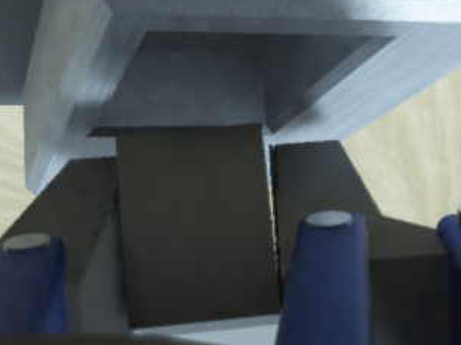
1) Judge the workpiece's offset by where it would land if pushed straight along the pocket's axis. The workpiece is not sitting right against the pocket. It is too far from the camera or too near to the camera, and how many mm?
Too far from the camera, by 18.1 mm.
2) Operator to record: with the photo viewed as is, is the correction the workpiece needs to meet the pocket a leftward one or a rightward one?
Rightward
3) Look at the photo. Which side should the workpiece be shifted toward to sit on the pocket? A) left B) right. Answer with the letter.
B
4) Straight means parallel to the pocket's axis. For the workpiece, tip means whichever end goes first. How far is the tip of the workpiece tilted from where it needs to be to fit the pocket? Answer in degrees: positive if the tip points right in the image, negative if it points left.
-2°
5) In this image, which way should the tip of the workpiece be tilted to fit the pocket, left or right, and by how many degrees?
Right, 2 degrees
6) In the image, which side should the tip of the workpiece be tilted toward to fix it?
Right
